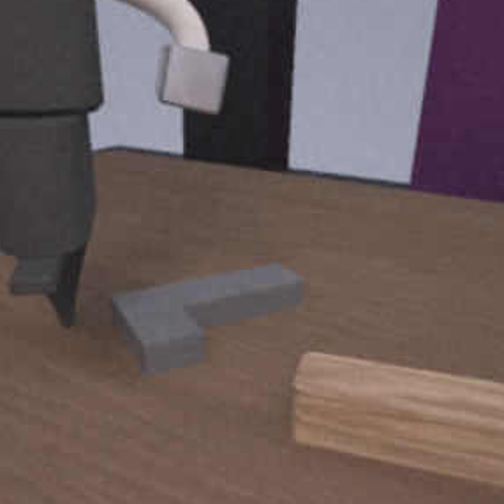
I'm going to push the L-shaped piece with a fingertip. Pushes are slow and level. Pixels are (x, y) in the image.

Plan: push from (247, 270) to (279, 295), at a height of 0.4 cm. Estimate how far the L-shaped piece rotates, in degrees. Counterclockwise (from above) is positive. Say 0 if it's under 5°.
-19
